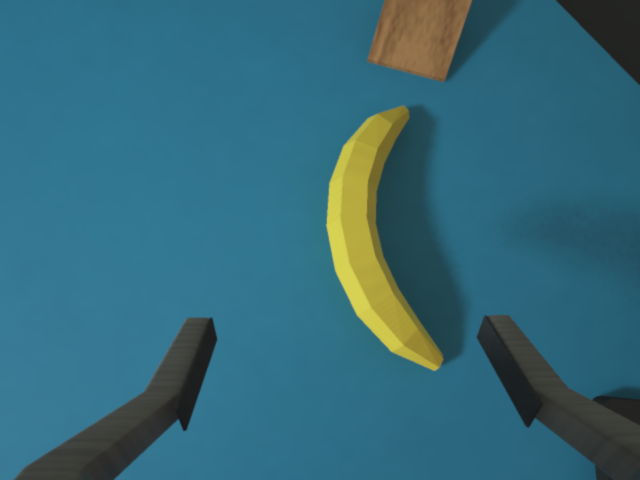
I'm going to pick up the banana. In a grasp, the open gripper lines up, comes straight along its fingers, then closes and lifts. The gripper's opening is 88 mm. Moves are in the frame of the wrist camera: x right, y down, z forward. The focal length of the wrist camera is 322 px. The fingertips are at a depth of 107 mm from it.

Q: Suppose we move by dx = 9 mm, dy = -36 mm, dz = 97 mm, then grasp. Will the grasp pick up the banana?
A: Yes.

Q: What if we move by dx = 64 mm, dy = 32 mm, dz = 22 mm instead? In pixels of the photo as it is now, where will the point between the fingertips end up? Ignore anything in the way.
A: [504, 392]

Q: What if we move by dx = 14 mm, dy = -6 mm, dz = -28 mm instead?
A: [416, 332]
